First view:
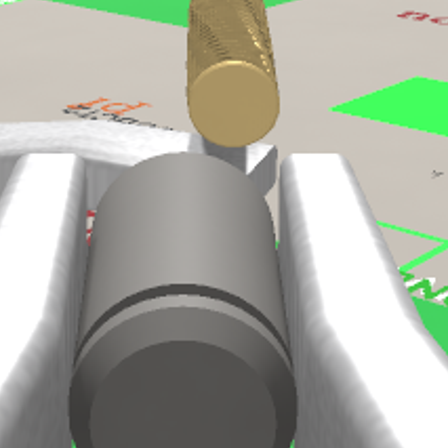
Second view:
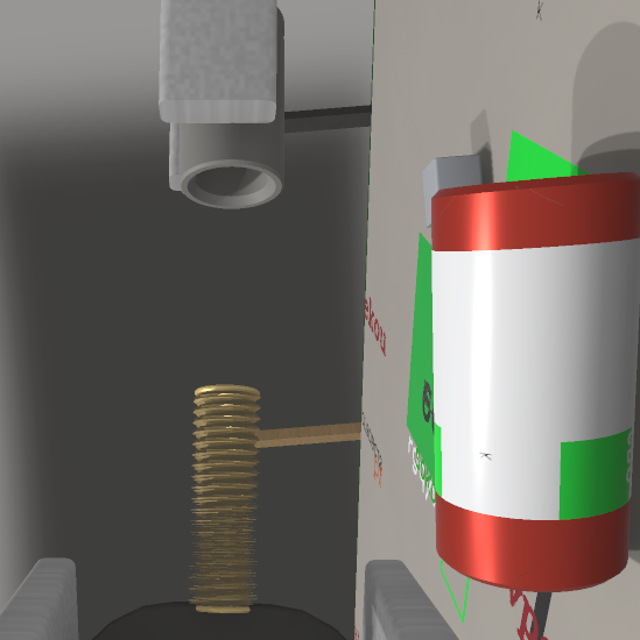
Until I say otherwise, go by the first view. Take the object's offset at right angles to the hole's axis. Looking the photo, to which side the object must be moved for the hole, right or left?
Left
